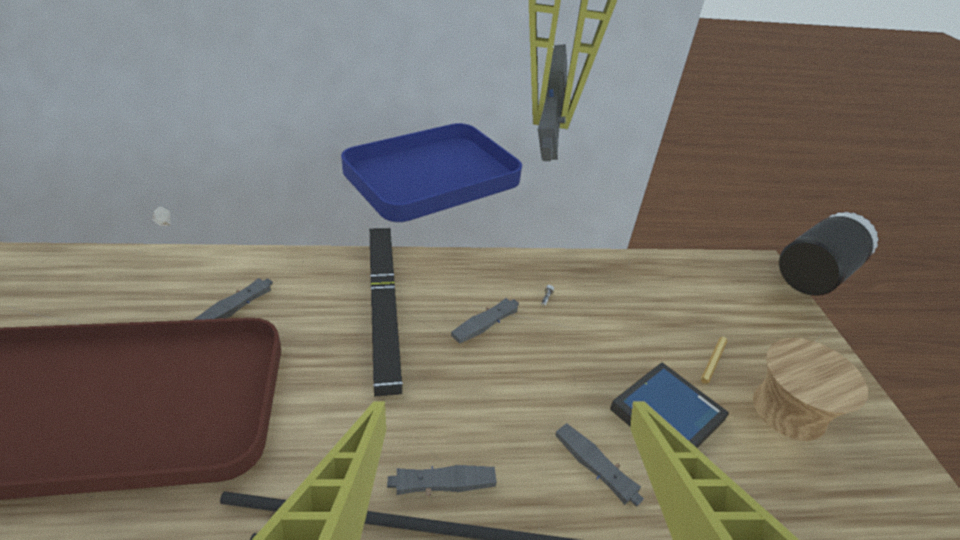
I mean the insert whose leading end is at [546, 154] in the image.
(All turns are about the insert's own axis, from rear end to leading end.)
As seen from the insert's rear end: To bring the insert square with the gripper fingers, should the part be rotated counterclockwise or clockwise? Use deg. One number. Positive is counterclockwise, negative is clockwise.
14
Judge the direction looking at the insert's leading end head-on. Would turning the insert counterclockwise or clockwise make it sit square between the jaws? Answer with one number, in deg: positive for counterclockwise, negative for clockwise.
-14
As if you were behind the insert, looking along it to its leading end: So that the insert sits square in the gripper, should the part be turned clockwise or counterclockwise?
Counterclockwise
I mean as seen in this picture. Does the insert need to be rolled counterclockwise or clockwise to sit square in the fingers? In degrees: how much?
Clockwise, 14°
